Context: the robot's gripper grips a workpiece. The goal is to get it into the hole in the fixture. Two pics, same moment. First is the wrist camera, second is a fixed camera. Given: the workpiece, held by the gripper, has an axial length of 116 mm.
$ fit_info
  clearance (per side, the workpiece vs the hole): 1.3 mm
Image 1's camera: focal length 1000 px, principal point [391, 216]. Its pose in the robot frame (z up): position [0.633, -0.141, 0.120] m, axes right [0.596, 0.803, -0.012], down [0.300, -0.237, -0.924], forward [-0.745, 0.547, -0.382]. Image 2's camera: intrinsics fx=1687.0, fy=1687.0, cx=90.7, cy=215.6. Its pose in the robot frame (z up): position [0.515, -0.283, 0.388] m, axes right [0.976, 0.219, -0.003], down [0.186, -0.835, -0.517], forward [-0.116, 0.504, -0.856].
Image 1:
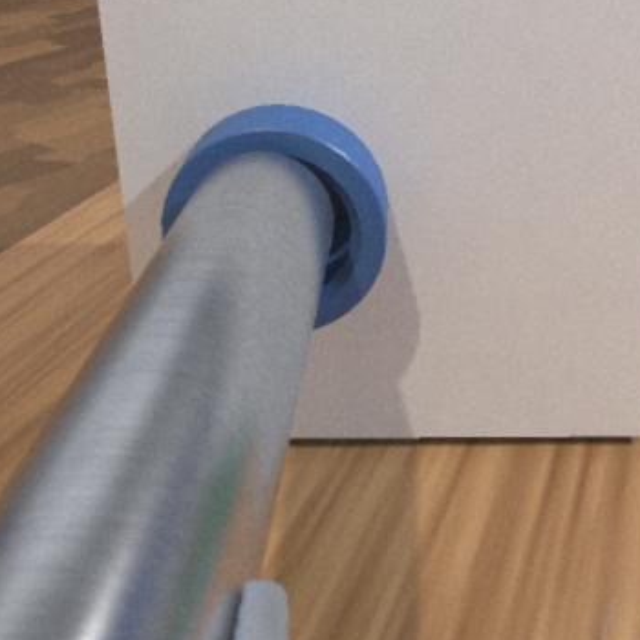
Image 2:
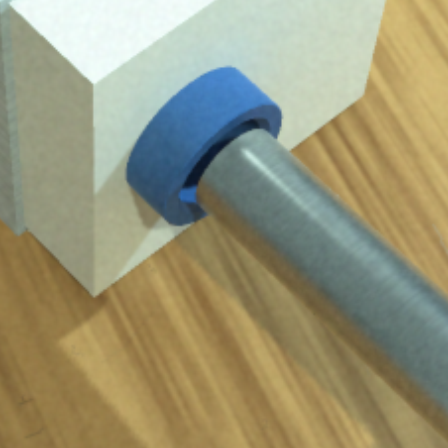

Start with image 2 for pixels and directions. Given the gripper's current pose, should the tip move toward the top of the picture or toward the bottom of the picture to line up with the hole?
Down

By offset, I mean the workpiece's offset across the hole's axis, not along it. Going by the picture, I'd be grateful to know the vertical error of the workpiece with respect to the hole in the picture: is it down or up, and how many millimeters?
Up, 1.0 mm

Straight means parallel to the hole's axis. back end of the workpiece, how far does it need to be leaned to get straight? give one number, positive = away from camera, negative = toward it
+3°

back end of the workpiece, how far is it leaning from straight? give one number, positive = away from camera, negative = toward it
-3°

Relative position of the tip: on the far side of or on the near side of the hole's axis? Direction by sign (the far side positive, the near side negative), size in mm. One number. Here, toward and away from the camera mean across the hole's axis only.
-4.6

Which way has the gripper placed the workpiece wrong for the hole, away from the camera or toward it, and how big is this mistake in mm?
Toward the camera, 4.6 mm.
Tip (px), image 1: [262, 220]
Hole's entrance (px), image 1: [273, 236]
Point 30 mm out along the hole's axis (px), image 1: [249, 322]
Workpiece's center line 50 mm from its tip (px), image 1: [201, 369]
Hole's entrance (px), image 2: [224, 166]
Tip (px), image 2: [232, 168]
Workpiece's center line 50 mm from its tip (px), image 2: [386, 310]
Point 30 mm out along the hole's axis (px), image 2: [313, 249]
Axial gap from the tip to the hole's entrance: 3.7 mm
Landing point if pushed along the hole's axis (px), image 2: [222, 158]
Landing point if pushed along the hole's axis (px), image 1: [265, 211]
